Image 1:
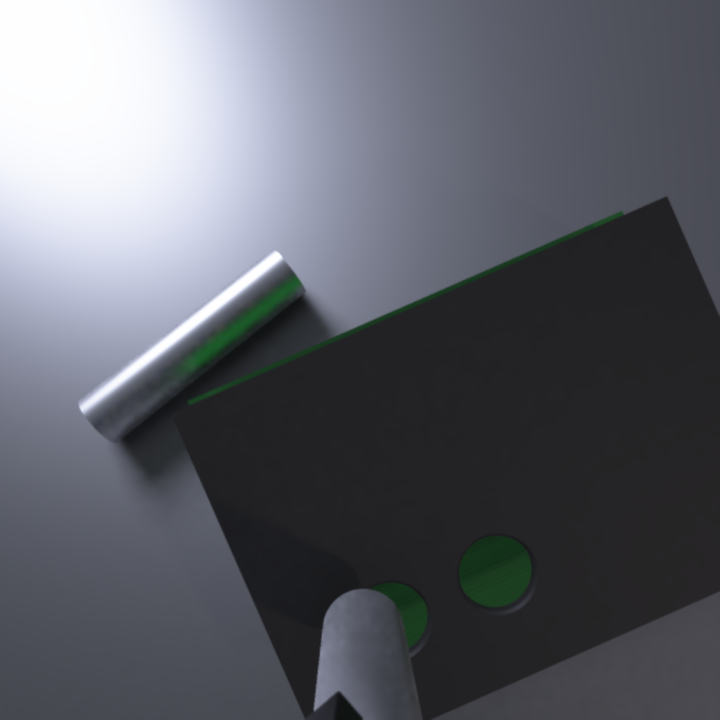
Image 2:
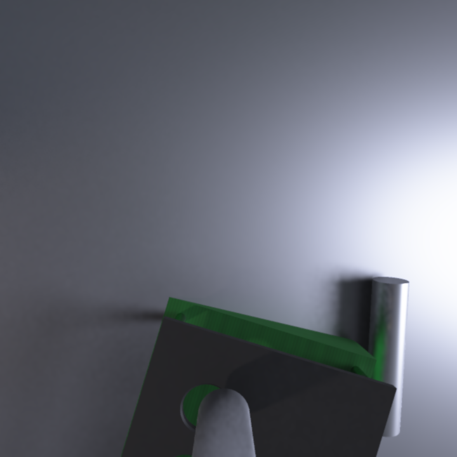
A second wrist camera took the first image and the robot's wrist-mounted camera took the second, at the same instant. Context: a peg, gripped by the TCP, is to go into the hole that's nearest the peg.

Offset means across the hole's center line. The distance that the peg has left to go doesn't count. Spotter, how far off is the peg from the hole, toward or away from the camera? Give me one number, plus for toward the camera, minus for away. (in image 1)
+3.8 mm
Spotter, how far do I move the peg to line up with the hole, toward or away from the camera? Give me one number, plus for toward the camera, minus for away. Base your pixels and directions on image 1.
-3.8 mm
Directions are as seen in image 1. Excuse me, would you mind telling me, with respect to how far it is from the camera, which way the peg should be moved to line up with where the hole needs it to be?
Farther from the camera
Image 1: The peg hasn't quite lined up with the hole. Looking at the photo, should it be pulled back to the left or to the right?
It should be pulled back to the right.
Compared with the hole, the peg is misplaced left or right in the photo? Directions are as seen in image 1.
Left
